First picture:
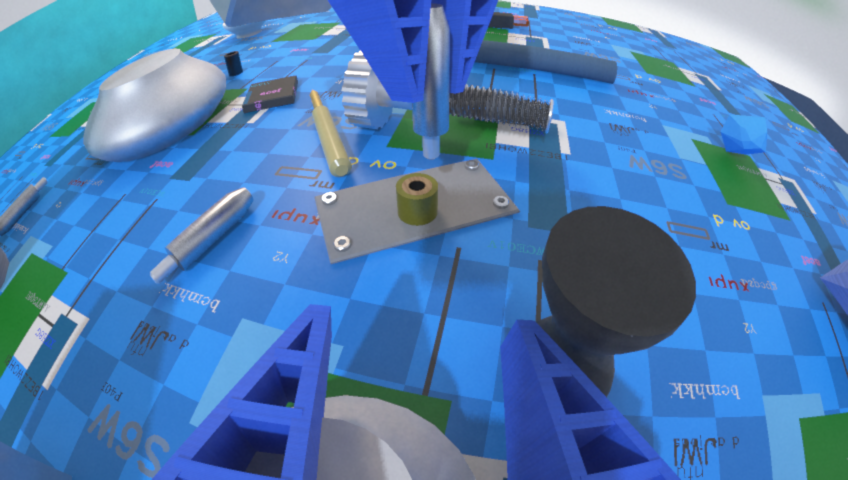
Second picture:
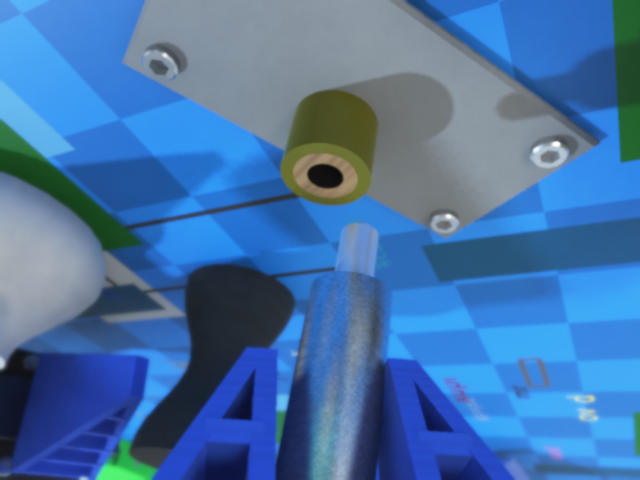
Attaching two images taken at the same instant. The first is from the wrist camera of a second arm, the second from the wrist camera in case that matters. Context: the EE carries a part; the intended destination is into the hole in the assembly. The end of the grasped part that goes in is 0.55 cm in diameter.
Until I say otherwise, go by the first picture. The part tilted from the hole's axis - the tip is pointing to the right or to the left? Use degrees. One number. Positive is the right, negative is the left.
+1
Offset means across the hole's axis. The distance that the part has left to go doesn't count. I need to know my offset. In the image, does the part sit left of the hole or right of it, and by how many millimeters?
Right of it, 4.9 mm
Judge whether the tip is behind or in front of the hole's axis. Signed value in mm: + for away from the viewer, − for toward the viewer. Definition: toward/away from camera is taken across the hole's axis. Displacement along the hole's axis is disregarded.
+4.6
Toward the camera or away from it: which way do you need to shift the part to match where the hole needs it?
Toward
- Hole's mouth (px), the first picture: (416, 185)
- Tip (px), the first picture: (431, 156)
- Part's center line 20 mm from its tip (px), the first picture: (430, 102)
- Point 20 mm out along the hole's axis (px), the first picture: (415, 134)
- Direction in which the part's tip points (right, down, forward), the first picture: [0.03, 0.70, 0.71]
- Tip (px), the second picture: (360, 230)
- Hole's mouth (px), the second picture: (325, 176)
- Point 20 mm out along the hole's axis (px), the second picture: (303, 284)
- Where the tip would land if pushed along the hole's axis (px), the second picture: (366, 185)
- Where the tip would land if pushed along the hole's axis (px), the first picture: (431, 177)
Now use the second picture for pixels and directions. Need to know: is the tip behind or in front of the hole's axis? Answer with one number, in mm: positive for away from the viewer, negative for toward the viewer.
+0.5
